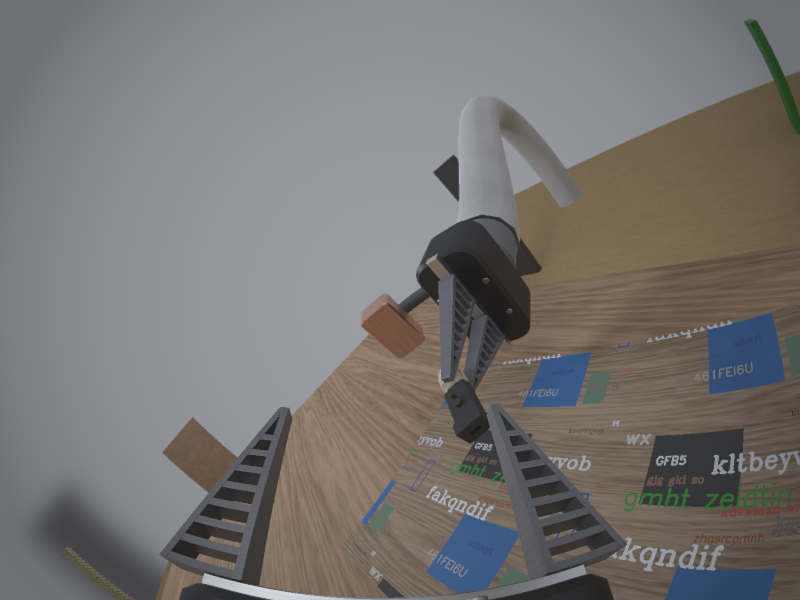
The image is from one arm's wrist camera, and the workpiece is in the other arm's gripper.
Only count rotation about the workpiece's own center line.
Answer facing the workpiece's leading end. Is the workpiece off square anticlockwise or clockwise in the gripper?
Anticlockwise
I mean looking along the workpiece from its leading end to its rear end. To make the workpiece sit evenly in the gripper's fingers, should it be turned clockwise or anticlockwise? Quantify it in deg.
Clockwise, 6 degrees
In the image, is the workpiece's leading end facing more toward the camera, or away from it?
Toward
